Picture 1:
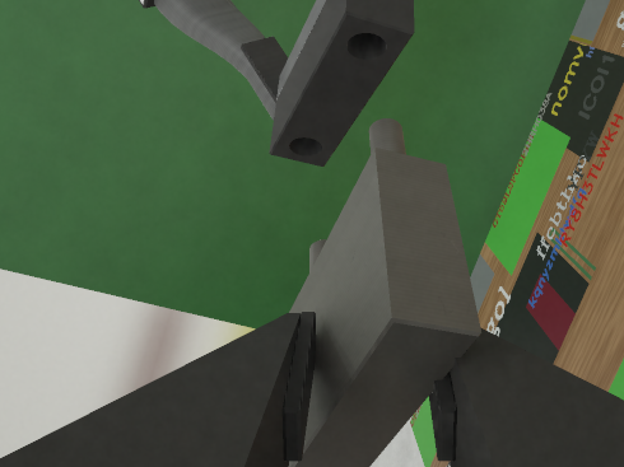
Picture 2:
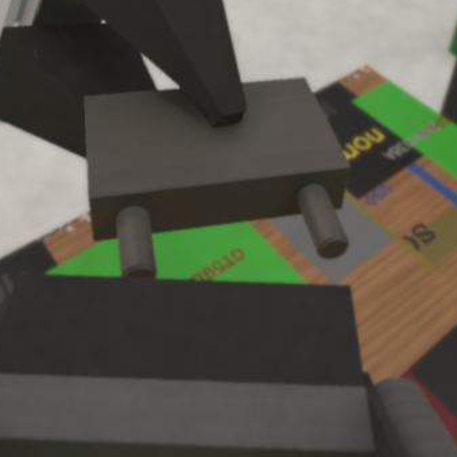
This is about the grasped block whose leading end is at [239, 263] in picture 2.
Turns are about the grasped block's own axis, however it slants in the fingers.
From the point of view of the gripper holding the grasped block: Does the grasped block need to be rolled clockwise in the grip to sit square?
No

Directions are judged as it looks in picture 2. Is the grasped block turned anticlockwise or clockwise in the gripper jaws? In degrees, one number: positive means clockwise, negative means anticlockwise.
-21

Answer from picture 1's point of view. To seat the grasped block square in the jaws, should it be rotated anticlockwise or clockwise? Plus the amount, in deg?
Anticlockwise, 21°
